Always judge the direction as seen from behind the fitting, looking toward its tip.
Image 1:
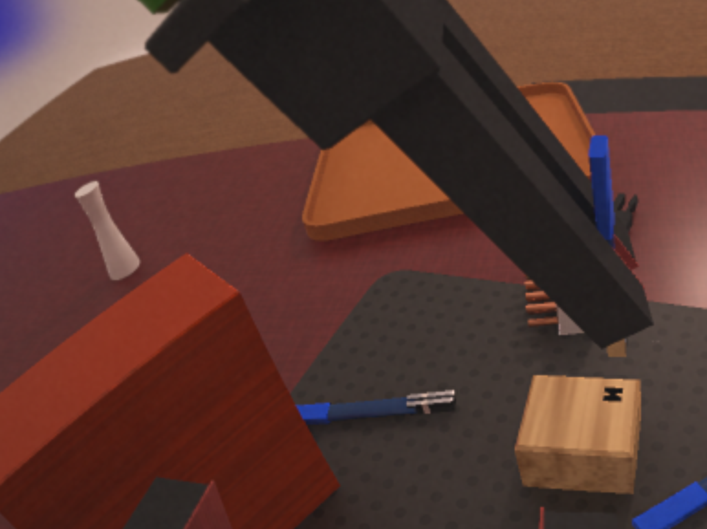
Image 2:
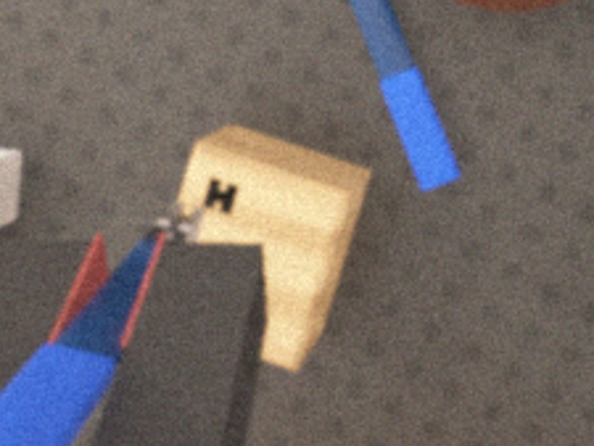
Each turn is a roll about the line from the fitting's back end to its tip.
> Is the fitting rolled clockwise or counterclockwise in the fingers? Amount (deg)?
clockwise, 14°
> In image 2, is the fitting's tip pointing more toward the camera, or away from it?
away
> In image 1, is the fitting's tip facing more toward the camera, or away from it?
away
